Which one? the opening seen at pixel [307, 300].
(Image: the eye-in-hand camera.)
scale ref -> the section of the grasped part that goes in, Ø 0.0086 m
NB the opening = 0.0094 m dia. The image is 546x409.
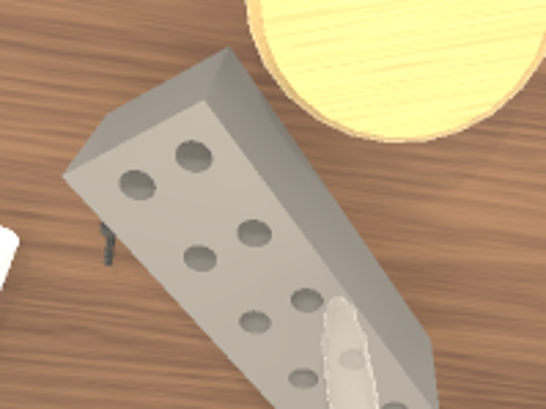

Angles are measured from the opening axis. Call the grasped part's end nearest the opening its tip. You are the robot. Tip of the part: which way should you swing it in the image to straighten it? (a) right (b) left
a
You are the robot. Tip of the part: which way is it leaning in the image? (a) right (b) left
b
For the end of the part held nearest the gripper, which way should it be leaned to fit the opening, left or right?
left
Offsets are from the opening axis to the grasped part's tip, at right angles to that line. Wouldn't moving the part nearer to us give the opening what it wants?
No
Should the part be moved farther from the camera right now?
Yes
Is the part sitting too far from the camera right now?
No
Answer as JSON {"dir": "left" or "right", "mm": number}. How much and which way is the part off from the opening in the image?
{"dir": "right", "mm": 8.8}
